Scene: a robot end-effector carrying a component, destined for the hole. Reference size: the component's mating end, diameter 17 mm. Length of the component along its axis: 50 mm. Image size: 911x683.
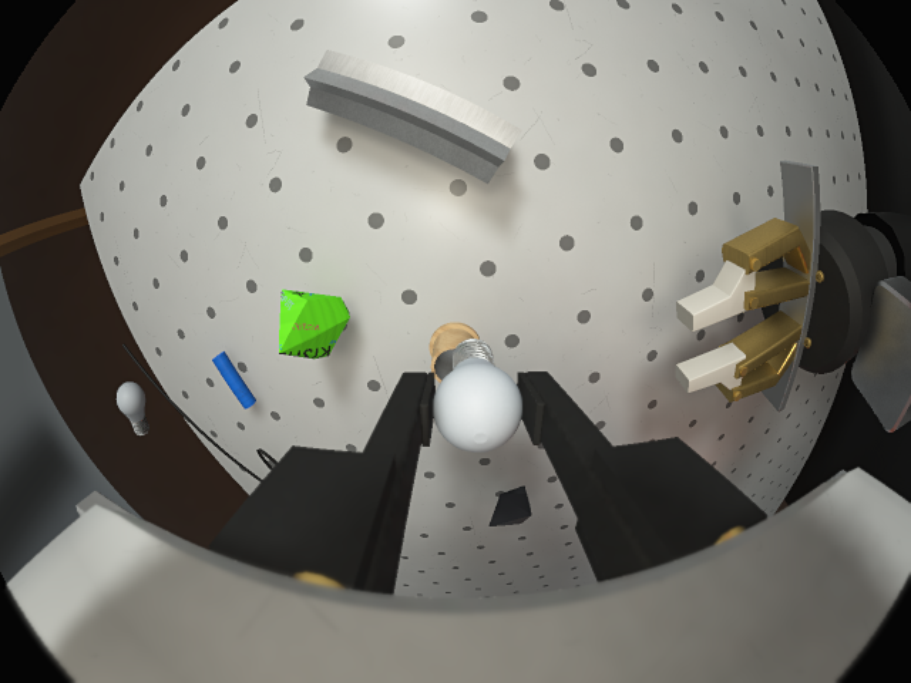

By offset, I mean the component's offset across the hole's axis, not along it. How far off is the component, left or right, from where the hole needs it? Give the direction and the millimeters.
7.7 mm right
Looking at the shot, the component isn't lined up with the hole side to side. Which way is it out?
Right
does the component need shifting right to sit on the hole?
no
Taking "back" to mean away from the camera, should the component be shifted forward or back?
back
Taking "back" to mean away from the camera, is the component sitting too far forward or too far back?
too far forward
